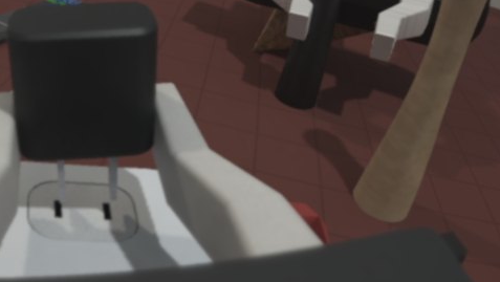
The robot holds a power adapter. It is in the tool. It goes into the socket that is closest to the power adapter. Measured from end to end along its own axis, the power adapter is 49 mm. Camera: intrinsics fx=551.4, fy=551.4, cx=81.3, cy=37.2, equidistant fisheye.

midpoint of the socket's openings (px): (82, 210)
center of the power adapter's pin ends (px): (87, 194)
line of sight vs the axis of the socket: 48°
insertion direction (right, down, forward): [-0.12, 0.91, 0.41]
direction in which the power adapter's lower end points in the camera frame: [0.03, 0.91, 0.42]
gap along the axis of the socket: 5.1 mm
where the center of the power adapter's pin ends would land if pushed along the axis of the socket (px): (85, 209)
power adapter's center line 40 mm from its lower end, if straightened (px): (111, 53)
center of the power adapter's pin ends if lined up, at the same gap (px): (85, 195)
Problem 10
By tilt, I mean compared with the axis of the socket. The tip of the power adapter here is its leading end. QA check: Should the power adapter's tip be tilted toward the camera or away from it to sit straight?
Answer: The tip should be tilted 2° toward the camera.
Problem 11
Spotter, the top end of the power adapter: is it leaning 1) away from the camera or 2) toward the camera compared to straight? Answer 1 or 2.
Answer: 2
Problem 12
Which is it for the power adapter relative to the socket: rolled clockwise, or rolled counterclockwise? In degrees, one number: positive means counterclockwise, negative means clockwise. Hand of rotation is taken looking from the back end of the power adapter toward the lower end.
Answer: 0
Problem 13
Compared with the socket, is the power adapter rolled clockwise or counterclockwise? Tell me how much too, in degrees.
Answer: 0°
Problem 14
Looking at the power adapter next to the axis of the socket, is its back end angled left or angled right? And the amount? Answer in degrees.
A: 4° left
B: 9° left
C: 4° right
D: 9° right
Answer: B
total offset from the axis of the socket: 0.8 mm
